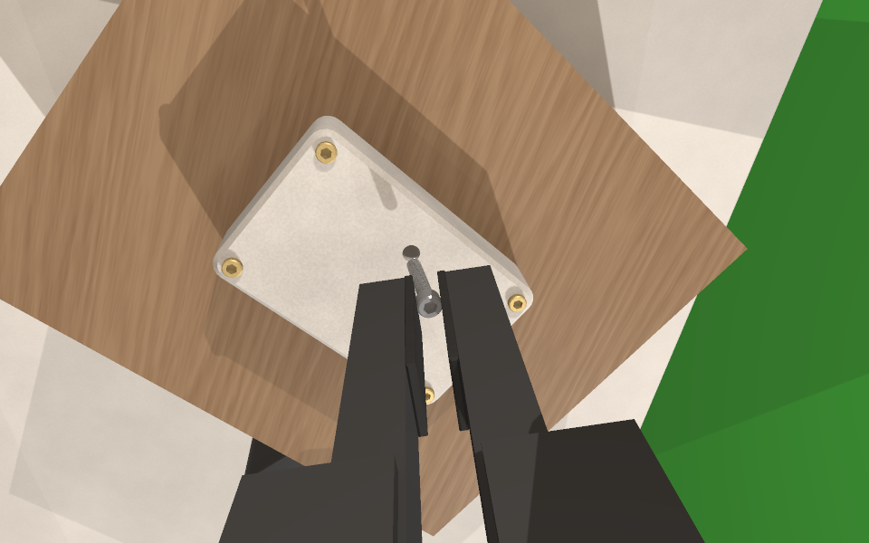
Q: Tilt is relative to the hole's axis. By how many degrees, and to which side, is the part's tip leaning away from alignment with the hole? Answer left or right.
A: 4 degrees, left

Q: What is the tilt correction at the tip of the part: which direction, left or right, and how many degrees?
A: Right, 4°

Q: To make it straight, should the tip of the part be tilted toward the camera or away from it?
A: The tip should be tilted 3° away from the camera.
